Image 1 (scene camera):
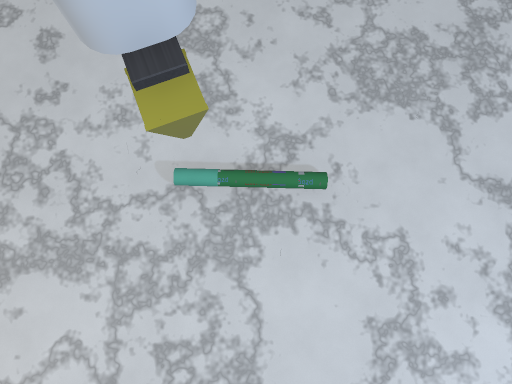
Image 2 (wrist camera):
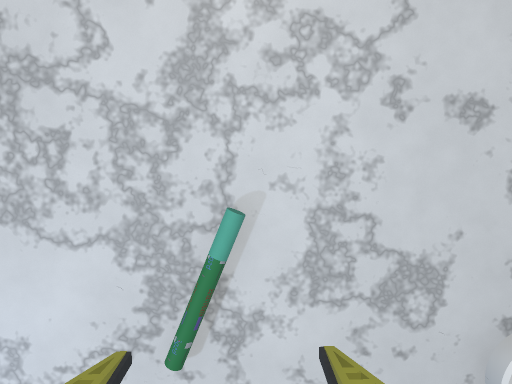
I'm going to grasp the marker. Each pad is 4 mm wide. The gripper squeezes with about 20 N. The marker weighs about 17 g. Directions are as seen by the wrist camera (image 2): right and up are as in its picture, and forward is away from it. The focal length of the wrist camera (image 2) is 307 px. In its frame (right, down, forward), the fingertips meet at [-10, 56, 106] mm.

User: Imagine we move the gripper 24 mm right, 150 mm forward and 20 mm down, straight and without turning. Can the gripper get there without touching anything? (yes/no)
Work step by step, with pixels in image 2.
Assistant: Path of the gripper's tip: [225, 354] to [272, 283]
Height above the table: 152 mm to 5 mm
Nothing is in the way.
Answer: yes

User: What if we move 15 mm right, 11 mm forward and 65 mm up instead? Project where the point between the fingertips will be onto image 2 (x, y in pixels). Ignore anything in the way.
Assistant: [267, 168]
